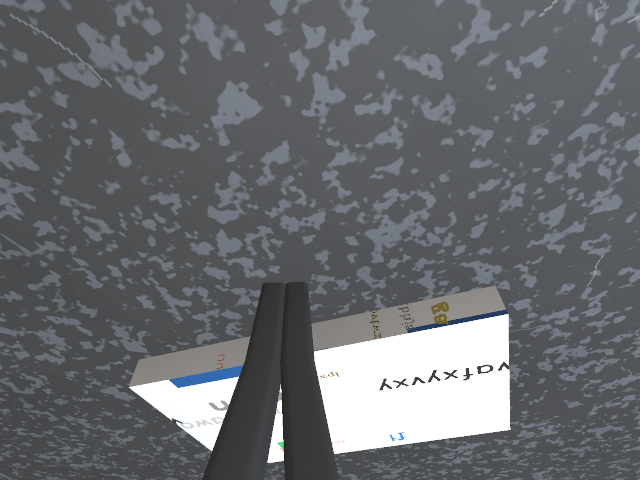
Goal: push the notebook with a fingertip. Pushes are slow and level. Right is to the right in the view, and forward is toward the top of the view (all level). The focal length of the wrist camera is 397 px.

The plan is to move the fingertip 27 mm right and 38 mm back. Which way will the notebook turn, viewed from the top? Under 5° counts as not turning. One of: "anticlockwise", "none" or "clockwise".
clockwise
